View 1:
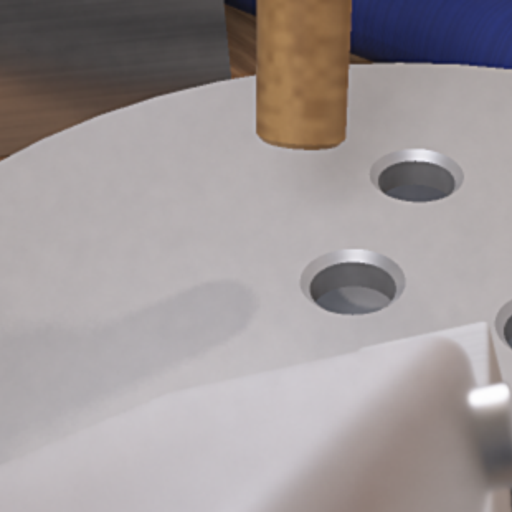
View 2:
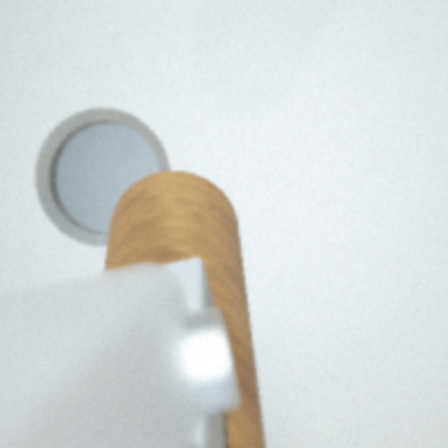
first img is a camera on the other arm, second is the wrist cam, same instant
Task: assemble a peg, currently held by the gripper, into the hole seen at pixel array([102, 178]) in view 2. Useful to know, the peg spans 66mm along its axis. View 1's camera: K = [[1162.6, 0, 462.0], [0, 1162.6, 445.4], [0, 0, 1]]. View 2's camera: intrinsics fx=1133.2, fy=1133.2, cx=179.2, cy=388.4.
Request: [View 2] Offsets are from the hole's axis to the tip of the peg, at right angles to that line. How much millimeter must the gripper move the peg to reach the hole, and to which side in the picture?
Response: 12 mm to the left
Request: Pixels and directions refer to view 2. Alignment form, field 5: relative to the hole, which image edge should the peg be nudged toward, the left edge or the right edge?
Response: Left edge
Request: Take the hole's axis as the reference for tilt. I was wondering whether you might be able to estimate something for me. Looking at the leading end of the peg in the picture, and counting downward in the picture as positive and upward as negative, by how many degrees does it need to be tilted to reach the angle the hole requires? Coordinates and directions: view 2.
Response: +20°
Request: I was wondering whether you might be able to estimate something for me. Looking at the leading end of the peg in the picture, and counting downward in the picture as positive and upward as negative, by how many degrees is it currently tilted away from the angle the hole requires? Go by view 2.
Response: -20°
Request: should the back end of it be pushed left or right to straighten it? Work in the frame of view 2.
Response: left
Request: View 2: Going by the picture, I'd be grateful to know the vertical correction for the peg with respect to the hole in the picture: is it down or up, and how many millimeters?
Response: Up, 7 mm
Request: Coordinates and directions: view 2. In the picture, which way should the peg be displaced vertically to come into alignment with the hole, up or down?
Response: Up
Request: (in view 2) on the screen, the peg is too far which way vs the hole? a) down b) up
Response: a
